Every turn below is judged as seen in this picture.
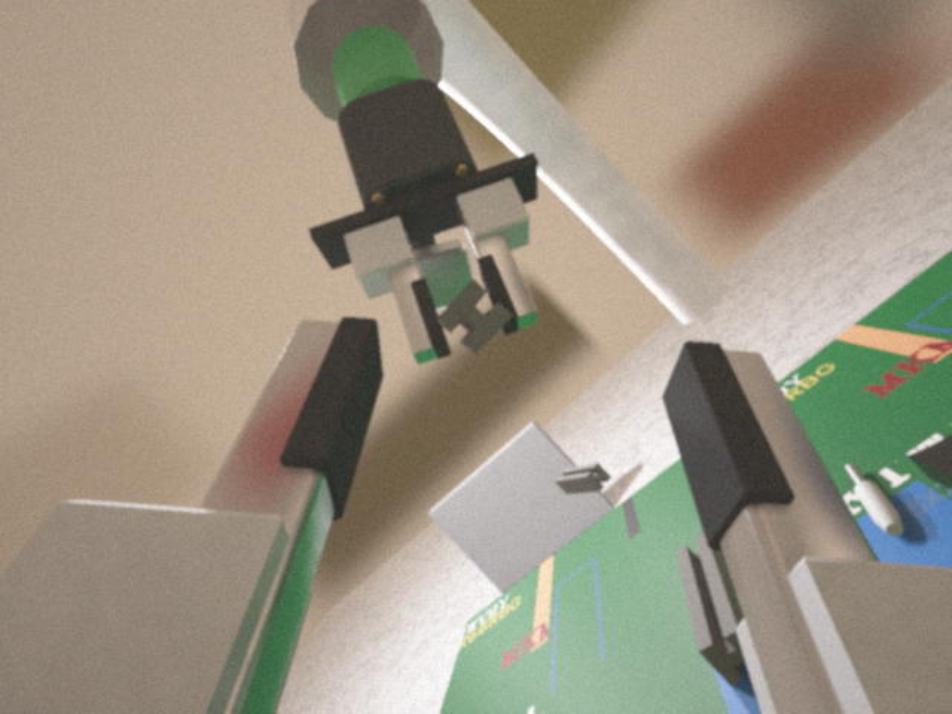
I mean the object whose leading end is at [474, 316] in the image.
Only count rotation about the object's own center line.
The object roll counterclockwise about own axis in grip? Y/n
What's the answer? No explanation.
Yes
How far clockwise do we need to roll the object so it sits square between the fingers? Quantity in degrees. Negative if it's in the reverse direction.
28.0
